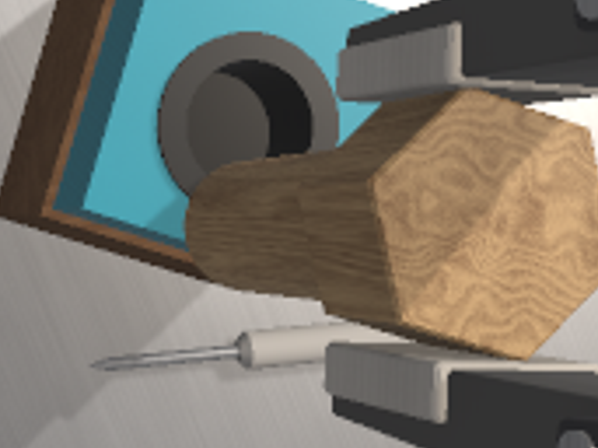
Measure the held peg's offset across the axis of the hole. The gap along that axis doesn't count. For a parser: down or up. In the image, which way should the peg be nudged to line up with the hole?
up
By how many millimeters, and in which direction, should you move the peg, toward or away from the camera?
2.9 mm away from the camera
